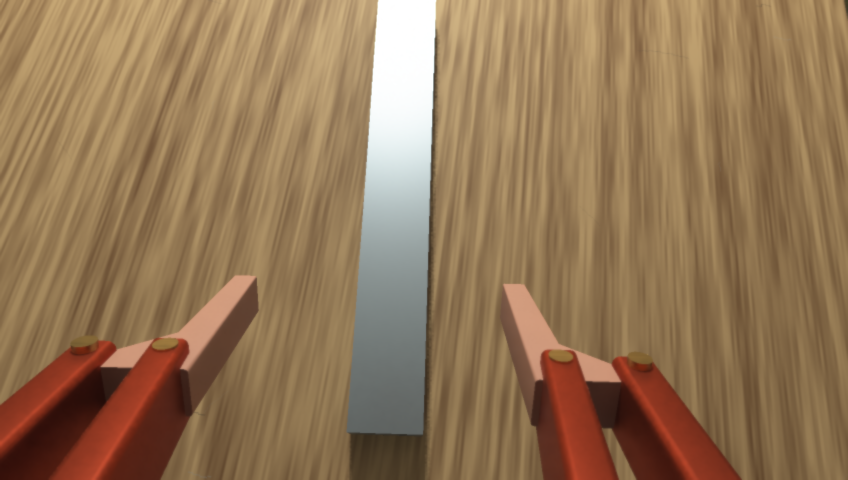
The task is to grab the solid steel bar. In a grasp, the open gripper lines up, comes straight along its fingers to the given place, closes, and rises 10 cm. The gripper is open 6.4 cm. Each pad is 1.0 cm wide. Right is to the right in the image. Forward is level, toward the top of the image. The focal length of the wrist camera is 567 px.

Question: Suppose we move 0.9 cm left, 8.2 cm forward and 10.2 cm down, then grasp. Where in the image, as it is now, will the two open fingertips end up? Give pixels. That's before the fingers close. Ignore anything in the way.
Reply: (310, 189) and (443, 193)

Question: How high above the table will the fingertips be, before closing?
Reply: 1.0 cm

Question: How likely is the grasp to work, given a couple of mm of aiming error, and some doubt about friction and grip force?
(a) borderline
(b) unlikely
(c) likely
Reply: c

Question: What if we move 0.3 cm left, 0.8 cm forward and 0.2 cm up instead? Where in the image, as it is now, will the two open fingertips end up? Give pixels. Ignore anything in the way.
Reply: (246, 263) and (488, 271)

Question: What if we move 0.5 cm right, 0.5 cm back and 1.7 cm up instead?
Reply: (257, 296) and (534, 304)

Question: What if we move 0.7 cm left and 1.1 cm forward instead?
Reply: (234, 253) and (471, 261)

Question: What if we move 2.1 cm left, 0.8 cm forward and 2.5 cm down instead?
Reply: (212, 290) and (419, 296)
